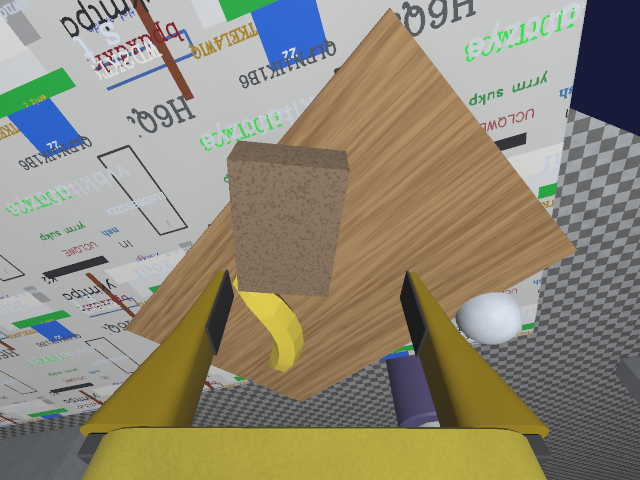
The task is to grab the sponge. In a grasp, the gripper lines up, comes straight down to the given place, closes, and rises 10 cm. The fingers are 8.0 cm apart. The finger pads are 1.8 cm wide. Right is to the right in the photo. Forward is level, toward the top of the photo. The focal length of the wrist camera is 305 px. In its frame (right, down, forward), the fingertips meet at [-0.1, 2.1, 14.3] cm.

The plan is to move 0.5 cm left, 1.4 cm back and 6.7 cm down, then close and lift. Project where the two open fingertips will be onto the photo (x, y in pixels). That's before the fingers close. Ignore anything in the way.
[250, 226] and [369, 227]

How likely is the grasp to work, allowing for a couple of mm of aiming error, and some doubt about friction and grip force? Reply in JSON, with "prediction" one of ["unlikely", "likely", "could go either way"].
{"prediction": "unlikely"}
